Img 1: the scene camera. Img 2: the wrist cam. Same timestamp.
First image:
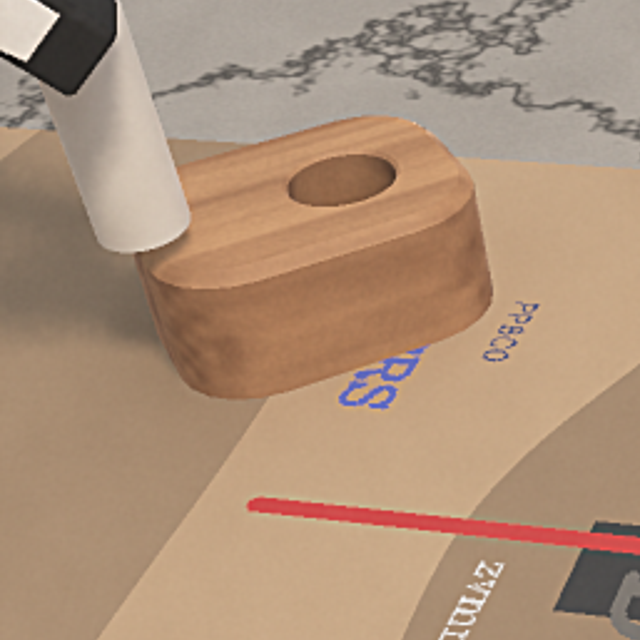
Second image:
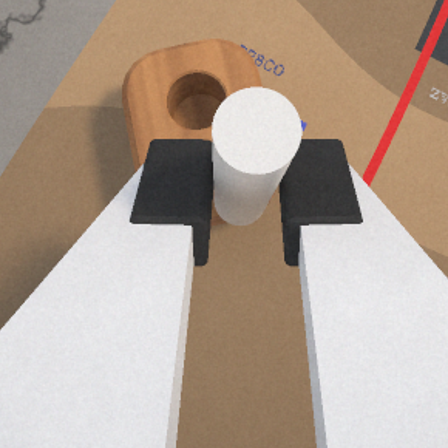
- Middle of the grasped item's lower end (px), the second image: (240, 200)
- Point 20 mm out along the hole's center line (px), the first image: (304, 16)
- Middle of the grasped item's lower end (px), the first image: (144, 226)
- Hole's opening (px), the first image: (341, 177)
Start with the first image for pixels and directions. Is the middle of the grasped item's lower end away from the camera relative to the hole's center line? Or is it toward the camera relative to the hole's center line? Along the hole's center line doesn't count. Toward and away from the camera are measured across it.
Toward
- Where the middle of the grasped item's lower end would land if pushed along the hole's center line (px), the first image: (151, 251)
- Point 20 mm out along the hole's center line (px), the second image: (188, 66)
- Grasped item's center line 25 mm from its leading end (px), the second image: (245, 179)
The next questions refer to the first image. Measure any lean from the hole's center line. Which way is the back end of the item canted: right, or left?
It's canted left.
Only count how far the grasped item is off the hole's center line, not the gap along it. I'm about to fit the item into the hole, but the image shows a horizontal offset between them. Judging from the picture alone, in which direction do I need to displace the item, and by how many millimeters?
Right, 22.4 mm.
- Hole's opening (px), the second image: (196, 100)
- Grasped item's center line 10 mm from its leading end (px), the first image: (116, 147)
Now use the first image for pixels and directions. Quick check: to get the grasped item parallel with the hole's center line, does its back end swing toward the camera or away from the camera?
Away
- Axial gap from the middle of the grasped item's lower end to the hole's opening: 3.2 mm
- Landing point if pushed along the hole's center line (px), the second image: (240, 202)
